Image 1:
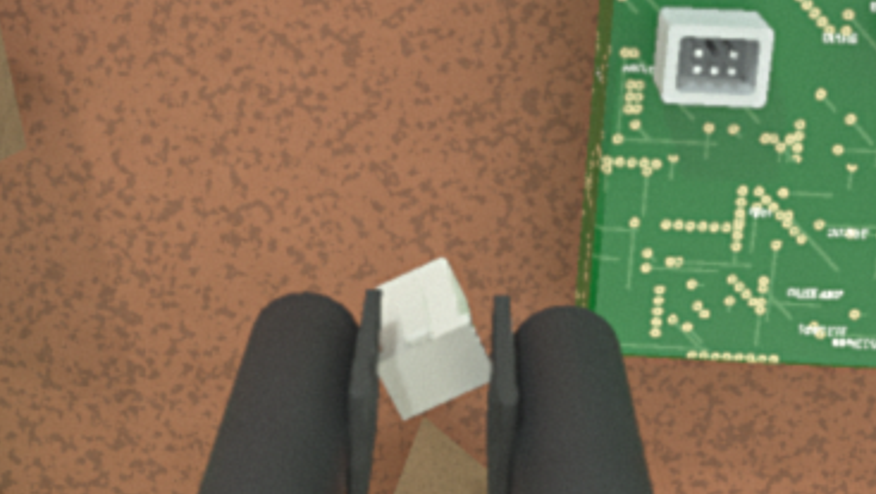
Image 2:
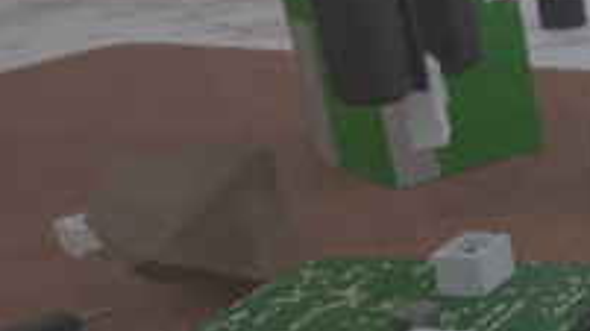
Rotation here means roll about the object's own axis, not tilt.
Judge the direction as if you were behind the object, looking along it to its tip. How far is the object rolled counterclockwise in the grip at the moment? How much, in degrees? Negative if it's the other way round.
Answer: 27
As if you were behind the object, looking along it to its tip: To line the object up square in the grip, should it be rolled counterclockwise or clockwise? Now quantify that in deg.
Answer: Clockwise, 27°
